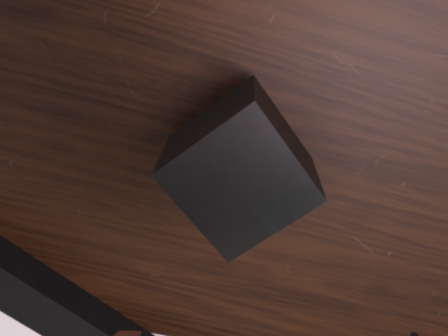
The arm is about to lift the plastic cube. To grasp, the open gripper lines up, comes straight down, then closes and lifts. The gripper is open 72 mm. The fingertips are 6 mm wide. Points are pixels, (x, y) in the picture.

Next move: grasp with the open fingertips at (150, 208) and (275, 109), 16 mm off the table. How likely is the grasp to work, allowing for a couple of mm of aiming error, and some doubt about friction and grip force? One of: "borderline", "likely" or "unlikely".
borderline
